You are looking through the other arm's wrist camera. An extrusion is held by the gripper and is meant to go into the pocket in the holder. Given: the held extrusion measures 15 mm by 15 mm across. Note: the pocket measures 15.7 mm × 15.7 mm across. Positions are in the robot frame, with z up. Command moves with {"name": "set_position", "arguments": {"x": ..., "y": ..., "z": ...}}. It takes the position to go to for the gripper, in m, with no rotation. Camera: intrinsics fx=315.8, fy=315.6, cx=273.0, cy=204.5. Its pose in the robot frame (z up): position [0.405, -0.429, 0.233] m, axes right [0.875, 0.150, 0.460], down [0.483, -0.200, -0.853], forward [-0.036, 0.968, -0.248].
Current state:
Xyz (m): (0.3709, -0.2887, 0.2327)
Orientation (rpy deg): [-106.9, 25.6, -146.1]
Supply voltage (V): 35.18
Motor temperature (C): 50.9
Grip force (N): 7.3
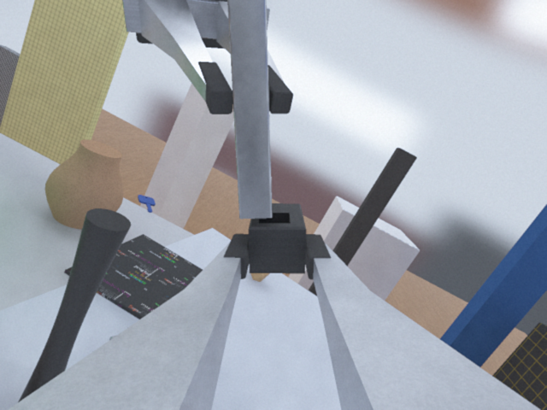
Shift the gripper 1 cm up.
{"name": "set_position", "arguments": {"x": 0.3709, "y": -0.2887, "z": 0.2427}}
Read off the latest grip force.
7.3 N
